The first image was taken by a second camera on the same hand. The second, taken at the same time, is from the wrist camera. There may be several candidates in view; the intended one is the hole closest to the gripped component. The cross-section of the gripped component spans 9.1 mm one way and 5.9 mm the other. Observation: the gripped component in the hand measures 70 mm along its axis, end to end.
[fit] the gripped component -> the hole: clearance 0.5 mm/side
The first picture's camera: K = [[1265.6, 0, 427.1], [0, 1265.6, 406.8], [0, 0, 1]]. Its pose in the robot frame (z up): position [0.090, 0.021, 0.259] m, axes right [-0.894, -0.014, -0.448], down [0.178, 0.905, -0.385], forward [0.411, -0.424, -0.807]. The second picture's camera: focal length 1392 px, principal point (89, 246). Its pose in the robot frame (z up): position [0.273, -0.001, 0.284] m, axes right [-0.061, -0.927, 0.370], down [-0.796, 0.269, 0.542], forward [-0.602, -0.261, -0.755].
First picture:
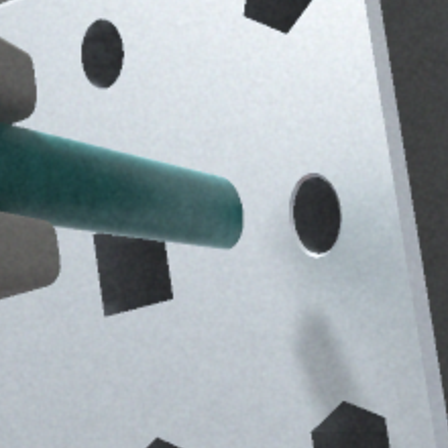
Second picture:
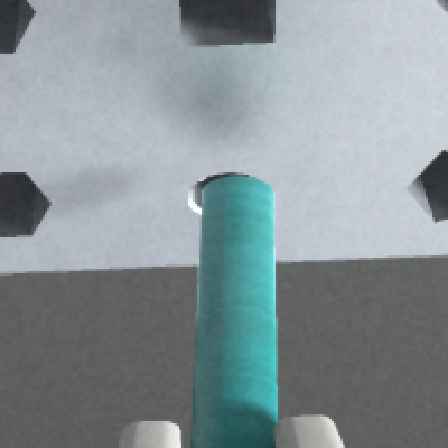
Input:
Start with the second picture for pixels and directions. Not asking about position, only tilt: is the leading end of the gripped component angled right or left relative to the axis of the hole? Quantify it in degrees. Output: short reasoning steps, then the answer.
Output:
Leading end at (237, 192)
30 mm back along its center line: (235, 367)
If it were straight, that would be at (257, 350)
The difference has a component of 24.1 px left
At about 9.14 px/mm, that's 24.1 / 9.14 = 2.6 mm
Its tail end leans asin(2.6 / 30) = 5° that way, so its leading end points right
So: Right, 5°
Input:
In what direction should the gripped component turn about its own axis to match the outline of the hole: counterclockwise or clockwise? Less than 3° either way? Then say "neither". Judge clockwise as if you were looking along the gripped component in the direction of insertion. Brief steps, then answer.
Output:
Across its leading end, its midline runs from (202, 192) to (273, 193)
Matched to the hole, that would run from (202, 192) to (273, 193)
So it's rolled about 0°
So: neither
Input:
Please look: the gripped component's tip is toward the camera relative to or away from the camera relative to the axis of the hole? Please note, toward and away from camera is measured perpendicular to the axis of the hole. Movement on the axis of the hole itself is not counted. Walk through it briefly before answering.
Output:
The second picture: leading end at (237, 192), hole at (227, 196)
The first picture: leading end at (222, 213), hole at (314, 215)
Let g be the gap along the axis, d the offset away from the second picture's camera, and s the offset to the right in the second picture
s ≈ 1.3 mm
In the second picture it looks -0.3 mm out along the axis: 0.58 g + 0.82 d = -0.3
In the first picture it looks 10.9 mm out along the axis: 0.52 g - 0.71 d + 0.47 s = 10.9
Solving: g = 9.8 mm, d = -7.3 mm
So: Toward
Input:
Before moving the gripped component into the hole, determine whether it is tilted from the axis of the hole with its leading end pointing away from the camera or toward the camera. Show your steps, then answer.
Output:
Leading end at (237, 192)
30 mm back along its center line: (235, 367)
If it were straight, that would be at (257, 350)
The difference has a component of 16.1 px away from the camera
At about 6.79 px/mm, that's 16.1 / 6.79 = 2.4 mm
Its tail end leans asin(2.4 / 30) = 5° that way, so its leading end points toward the camera
So: Toward
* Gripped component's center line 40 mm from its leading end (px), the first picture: (15, 173)
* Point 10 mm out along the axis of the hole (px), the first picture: (273, 202)
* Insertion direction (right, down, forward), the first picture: [0.42, 0.01, 0.91]
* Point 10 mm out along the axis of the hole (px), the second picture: (233, 240)
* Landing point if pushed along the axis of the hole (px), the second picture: (232, 150)
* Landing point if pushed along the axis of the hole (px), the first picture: (265, 224)
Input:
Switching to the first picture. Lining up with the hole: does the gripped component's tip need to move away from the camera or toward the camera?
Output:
Toward
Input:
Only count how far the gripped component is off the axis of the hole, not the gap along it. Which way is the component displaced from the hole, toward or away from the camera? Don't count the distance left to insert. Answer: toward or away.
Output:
away
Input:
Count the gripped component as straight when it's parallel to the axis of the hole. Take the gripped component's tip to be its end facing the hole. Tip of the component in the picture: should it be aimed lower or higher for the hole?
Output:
lower
